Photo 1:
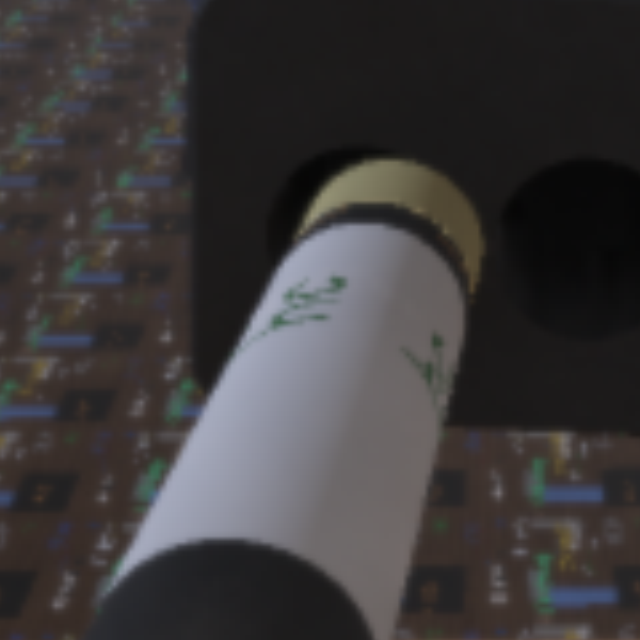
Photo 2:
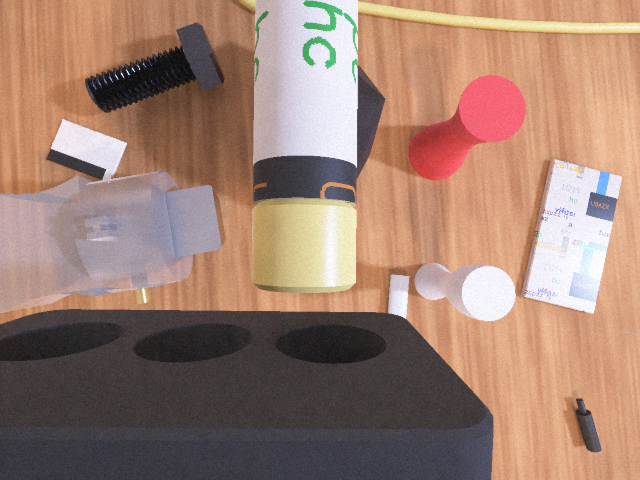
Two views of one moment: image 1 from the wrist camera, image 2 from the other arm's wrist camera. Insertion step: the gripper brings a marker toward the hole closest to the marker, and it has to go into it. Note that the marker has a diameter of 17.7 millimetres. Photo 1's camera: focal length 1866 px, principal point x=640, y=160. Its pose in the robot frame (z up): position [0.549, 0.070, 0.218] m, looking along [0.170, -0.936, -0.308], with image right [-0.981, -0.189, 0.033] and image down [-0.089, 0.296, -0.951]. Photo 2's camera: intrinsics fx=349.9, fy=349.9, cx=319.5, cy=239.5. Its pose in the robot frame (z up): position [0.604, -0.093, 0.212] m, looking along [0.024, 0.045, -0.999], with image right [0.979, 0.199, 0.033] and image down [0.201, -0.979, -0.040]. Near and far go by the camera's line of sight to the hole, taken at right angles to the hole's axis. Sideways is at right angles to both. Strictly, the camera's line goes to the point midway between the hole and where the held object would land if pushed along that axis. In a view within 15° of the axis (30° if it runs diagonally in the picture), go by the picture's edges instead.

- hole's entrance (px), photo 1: x=361, y=238
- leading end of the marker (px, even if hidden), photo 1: x=394, y=241
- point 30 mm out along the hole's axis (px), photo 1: x=313, y=323
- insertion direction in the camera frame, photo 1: [0.00, -0.21, 0.98]
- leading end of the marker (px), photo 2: x=303, y=287
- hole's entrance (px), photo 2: x=330, y=340
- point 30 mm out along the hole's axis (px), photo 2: x=332, y=173
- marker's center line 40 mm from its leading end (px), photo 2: x=306, y=55
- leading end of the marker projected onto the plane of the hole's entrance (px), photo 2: x=303, y=346
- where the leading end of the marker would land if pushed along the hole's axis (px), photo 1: x=407, y=216

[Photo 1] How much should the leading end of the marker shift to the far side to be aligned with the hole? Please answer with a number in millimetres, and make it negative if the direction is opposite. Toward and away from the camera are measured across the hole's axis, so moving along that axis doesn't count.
4.5

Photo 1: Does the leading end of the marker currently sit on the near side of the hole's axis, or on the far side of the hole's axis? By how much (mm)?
near side, 4.5 mm

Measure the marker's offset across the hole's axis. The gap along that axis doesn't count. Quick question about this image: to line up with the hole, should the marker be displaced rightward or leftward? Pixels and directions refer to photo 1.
It should be displaced leftward.

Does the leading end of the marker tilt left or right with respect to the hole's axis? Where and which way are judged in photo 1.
left

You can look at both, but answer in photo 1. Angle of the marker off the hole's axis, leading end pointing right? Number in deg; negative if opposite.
-2

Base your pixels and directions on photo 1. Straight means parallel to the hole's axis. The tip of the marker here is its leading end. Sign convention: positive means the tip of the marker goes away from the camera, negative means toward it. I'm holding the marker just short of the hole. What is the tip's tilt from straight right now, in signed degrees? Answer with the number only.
-4

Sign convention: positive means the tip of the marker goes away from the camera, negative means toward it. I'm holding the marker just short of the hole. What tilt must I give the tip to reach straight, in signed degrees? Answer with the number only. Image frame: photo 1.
4

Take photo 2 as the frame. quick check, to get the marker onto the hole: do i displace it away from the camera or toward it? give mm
away from the camera, 2.7 mm

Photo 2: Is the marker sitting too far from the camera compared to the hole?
No
